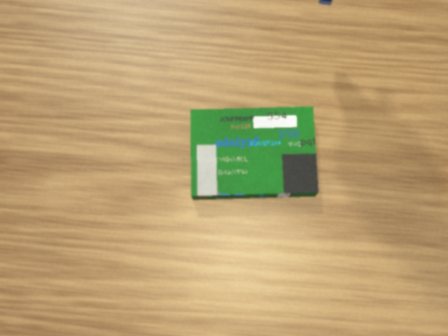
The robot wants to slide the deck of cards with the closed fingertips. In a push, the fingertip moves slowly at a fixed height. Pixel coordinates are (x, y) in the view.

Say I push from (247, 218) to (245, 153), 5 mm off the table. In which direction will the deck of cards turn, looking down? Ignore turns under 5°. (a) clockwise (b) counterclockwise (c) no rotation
a
